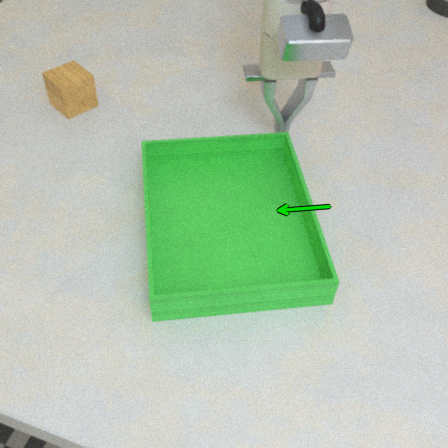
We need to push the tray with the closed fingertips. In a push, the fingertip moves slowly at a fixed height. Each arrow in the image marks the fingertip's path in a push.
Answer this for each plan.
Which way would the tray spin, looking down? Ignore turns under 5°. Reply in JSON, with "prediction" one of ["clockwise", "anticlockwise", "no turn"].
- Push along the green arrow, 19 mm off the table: {"prediction": "no turn"}
